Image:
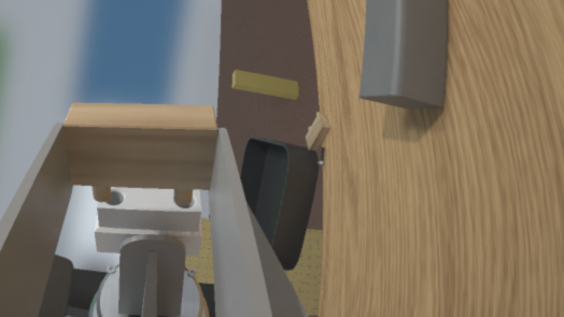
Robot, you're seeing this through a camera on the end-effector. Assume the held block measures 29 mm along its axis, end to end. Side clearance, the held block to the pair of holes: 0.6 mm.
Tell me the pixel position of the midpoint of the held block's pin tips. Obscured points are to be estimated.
(142, 199)

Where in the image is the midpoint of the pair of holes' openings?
(149, 198)

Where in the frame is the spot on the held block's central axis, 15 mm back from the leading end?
(141, 159)

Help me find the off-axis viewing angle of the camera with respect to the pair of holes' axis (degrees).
43

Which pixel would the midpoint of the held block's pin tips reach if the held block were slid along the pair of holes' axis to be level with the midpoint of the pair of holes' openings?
(142, 223)

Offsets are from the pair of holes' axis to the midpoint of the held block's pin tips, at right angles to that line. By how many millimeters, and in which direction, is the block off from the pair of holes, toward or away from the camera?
10.6 mm toward the camera

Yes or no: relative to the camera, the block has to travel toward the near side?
No

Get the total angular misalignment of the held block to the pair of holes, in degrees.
3
